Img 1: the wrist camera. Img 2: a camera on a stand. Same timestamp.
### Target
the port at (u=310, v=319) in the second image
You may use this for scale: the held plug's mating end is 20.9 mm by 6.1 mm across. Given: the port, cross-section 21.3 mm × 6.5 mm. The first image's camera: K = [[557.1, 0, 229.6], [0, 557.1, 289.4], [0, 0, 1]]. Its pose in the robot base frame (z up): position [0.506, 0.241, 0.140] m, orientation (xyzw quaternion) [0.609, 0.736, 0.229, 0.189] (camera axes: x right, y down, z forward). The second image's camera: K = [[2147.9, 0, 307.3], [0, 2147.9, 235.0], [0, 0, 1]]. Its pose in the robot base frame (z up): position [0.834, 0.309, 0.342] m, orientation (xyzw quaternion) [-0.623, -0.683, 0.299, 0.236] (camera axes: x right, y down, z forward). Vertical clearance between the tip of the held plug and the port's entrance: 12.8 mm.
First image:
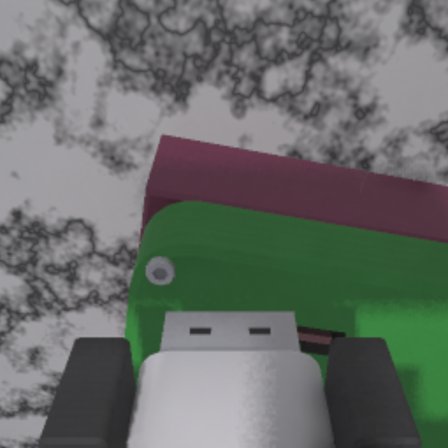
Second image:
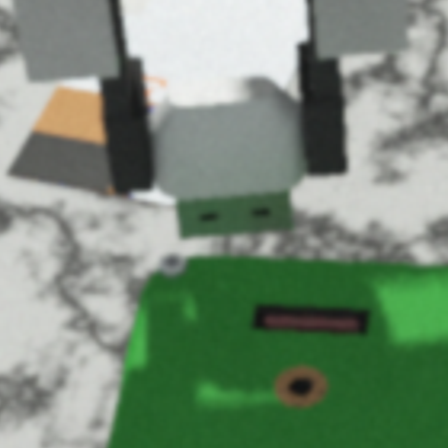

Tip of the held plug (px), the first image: (230, 325)
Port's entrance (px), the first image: (290, 337)
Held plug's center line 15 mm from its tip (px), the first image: (230, 389)
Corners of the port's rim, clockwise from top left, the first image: (241, 317), (347, 332), (337, 357), (234, 342)
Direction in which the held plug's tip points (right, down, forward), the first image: [0.00, -0.57, 0.82]
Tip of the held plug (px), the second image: (235, 224)
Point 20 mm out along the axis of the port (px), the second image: (305, 242)
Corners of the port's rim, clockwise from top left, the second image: (255, 303), (370, 308), (367, 335), (250, 329)
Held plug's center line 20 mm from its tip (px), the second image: (227, 143)
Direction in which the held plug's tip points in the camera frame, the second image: [0.05, 0.70, 0.71]
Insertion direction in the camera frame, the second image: [0.05, 0.70, 0.71]
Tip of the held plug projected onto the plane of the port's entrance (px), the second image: (241, 272)
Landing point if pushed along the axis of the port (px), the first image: (230, 282)

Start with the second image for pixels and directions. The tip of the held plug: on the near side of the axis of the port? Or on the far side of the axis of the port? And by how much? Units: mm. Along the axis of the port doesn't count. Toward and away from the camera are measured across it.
13.2 mm to the far side

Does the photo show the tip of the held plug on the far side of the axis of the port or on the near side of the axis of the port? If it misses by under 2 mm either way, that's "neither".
Far side

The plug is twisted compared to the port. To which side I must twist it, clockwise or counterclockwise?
Clockwise

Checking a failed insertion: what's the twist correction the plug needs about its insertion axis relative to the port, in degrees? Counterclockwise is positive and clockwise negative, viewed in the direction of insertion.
-11°

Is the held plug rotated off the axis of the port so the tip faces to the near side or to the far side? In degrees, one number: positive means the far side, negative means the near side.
0

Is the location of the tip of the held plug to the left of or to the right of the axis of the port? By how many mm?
12.0 mm left

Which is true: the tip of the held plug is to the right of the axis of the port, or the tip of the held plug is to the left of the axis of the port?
Left
